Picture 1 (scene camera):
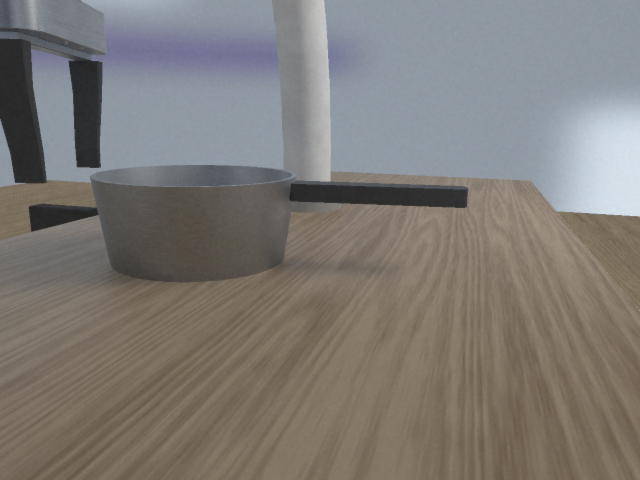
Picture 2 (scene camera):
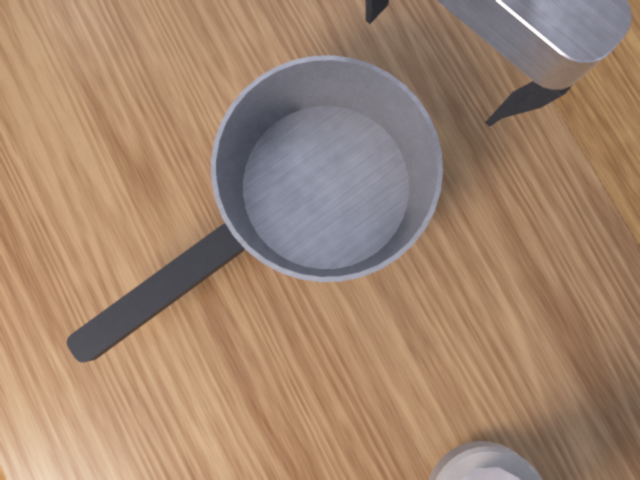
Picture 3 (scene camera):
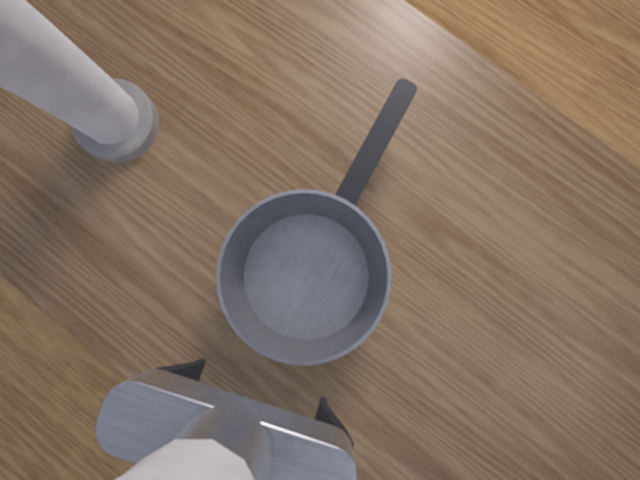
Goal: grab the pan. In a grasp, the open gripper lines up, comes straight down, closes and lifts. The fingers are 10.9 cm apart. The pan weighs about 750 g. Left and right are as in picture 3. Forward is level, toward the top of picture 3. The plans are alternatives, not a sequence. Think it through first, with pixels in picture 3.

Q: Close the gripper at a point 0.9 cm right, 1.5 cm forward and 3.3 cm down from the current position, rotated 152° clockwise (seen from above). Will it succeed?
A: Open fingertips: (219, 374) and (328, 353)
Their height above the table: 3.5 cm
Way in: a finger hits the pan at (329, 360).
Answer: No.

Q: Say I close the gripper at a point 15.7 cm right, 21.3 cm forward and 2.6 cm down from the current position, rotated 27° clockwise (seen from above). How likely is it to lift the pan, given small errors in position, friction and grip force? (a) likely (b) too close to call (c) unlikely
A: Open fingertips: (382, 129) and (459, 203)
Their height above the table: 4.2 cm
Way in: a finger hits the pan at (375, 124).
Answer: c
